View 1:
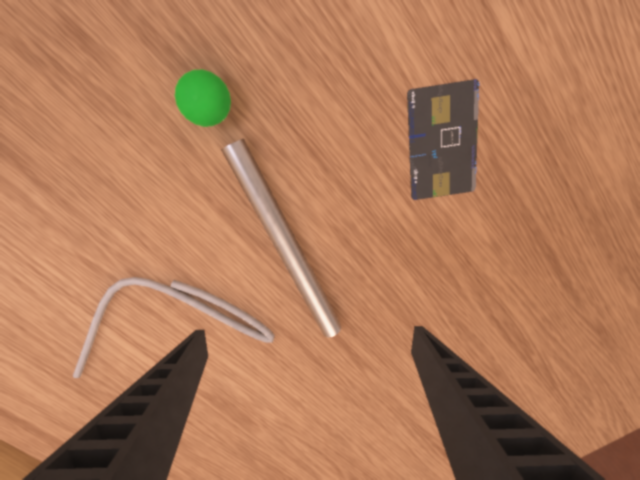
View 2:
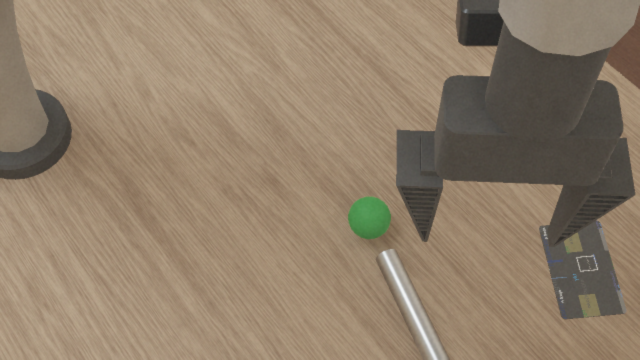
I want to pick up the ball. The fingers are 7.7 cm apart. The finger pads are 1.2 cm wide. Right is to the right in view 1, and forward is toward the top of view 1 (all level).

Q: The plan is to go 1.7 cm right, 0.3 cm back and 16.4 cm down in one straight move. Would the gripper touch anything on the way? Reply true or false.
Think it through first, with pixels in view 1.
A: Path of the gripper's tip: (310, 341) to (329, 217)
Height above the table: 16.5 cm to 0.1 cm
After 14.7 cm, a finger hits the steel rod at (276, 231).
Answer: true
